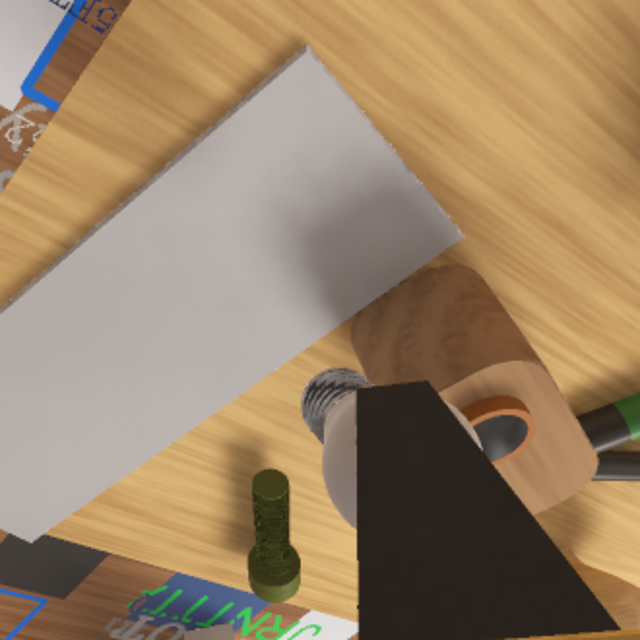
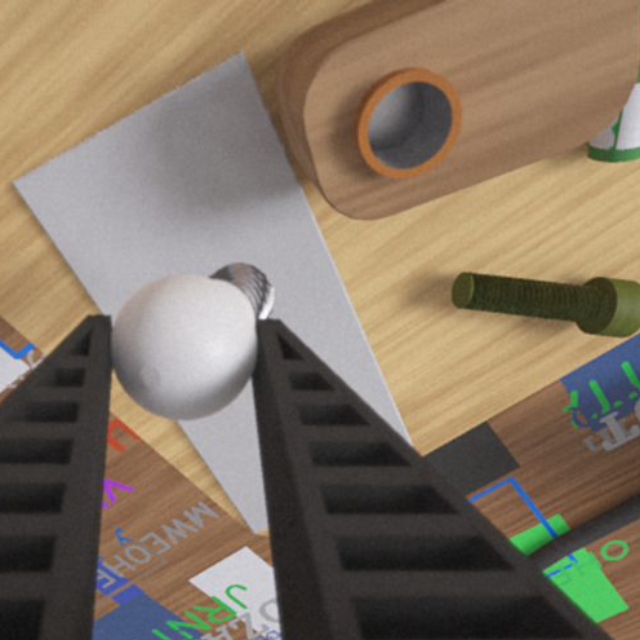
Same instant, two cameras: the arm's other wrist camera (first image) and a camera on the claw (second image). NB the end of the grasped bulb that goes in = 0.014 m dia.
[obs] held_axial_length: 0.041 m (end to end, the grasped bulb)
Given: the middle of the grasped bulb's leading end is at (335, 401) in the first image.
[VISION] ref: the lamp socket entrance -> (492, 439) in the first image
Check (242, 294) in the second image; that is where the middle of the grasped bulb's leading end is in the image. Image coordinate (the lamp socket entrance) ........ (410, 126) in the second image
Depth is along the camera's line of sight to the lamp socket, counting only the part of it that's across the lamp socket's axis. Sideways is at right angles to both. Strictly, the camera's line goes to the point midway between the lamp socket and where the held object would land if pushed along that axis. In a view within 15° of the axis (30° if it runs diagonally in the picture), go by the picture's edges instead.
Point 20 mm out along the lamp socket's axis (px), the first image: (539, 520)
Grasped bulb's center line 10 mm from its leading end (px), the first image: (354, 420)
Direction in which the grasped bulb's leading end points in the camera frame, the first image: [-0.16, -0.21, 0.96]
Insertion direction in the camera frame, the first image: [-0.15, -0.63, 0.76]
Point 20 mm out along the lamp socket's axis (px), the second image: (454, 156)
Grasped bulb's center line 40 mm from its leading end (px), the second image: (153, 374)
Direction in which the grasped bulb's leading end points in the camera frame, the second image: [0.40, -0.37, 0.84]
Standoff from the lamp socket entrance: 3 mm
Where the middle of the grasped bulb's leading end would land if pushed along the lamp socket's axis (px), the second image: (241, 287)
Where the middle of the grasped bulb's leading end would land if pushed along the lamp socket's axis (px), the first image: (330, 389)
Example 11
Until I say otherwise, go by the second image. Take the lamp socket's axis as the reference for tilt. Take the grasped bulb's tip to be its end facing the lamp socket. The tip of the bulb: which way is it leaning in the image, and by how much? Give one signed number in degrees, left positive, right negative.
-26°
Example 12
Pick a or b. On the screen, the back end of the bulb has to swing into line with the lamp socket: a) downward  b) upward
a
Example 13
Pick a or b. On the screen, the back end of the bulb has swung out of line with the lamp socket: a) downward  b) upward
b
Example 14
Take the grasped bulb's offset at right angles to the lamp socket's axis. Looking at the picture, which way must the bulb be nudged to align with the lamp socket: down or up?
Up
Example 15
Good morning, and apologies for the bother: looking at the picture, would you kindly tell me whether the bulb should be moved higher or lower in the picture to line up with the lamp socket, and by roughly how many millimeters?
Higher, by 31 mm
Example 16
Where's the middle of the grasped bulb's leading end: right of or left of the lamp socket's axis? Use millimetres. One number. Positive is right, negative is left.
-29
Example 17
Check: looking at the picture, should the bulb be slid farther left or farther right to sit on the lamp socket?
Farther right
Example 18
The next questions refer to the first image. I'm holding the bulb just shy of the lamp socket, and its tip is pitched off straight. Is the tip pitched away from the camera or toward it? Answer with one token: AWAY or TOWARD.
AWAY
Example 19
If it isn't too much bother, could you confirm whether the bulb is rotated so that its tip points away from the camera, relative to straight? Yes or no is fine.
Yes
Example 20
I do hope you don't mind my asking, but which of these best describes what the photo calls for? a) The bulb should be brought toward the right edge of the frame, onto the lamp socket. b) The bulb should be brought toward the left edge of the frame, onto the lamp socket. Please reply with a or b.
a
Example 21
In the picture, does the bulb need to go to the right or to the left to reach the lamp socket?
It needs to go to the right.
